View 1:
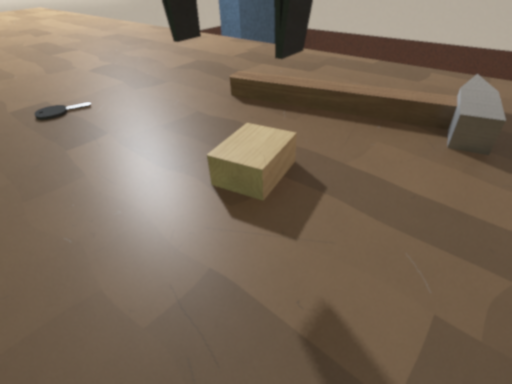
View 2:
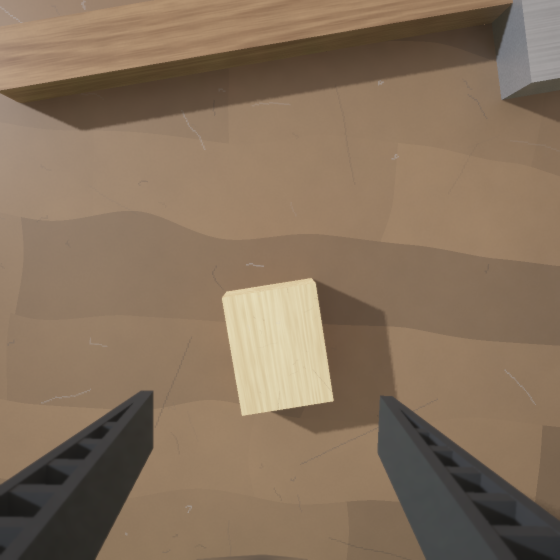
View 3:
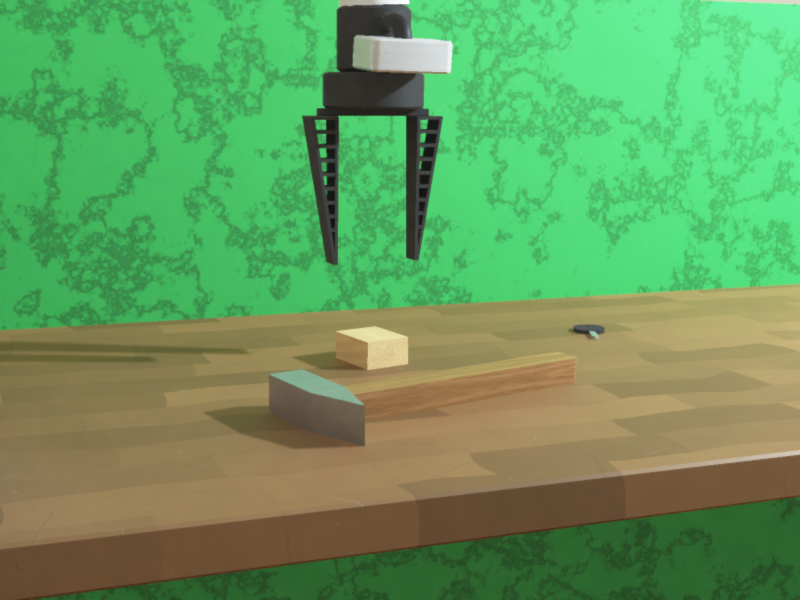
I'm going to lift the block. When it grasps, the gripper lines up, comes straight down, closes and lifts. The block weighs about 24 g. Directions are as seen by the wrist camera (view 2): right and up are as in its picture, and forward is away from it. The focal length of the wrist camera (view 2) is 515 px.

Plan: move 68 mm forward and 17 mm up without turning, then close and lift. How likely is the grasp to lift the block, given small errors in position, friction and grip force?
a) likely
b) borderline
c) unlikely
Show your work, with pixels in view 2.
Open fingertips: (194, 334) and (348, 338)
Their height above the table: 10 mm
Way in: clear.
The fingers overlap it by 12 mm from their tips.
Width at the pads: 40 mm
Once gripped, the pads press on it about 10° from head-on.
Weight: about 24 g
Center of mass: (278, 344), 3 mm horizontally from the middle of where it's gripped
The pads can hold that.
Answer: a
